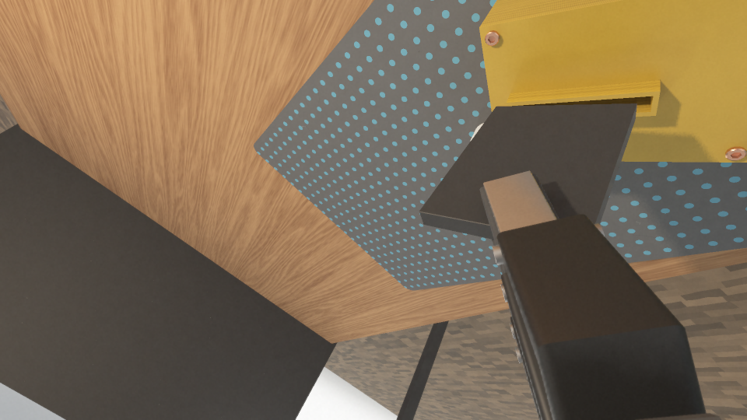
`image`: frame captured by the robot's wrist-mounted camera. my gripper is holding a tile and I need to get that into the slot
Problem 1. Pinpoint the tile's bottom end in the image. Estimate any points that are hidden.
[559, 112]
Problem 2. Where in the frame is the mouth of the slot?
[575, 108]
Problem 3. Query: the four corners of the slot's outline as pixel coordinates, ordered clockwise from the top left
[510, 106], [653, 96], [650, 111], [512, 119]
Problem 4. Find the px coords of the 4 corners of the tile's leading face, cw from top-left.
[496, 106], [637, 103], [635, 119], [498, 118]
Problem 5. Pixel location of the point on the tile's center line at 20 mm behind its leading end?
[545, 137]
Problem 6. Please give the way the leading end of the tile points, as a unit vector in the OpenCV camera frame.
[0.55, -0.66, 0.51]
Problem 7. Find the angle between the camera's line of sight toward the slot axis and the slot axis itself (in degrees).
32°
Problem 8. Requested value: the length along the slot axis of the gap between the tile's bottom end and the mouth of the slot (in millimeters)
11.2 mm
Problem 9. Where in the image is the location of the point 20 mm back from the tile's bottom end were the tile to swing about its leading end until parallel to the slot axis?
[552, 139]
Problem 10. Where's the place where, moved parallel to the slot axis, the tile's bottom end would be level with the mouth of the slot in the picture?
[562, 98]
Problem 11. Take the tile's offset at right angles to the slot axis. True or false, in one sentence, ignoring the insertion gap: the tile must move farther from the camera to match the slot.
True, it must move farther from the camera.
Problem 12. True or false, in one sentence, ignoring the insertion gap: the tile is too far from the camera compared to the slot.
False, it is not too far from the camera.
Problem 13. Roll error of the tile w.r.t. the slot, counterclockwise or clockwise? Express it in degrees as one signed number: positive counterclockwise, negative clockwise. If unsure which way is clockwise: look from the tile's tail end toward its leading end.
+1
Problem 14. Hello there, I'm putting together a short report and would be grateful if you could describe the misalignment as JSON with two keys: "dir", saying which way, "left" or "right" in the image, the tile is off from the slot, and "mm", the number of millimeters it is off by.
{"dir": "left", "mm": 6.1}
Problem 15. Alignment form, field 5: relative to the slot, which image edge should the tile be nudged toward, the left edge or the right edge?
Right edge
